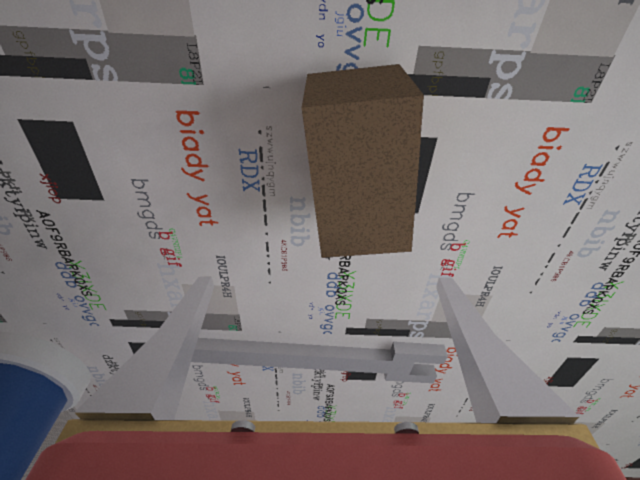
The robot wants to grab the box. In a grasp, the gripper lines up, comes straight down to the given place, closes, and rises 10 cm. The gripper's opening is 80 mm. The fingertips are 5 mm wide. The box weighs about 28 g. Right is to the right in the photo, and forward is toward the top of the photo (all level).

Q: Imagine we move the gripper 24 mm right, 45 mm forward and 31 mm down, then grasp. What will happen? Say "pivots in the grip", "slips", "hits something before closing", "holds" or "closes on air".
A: holds

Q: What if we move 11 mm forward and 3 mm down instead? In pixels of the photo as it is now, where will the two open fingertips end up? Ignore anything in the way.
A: (208, 250) and (442, 251)

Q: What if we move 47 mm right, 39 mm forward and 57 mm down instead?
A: (343, 116) and (537, 116)

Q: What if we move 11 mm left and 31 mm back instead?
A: (200, 334) and (394, 335)

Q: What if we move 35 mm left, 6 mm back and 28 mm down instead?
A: (151, 244) and (336, 244)

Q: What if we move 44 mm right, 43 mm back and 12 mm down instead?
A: (332, 330) and (507, 331)

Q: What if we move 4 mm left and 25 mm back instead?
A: (215, 326) and (414, 327)

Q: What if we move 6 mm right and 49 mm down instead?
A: (251, 206) and (422, 206)
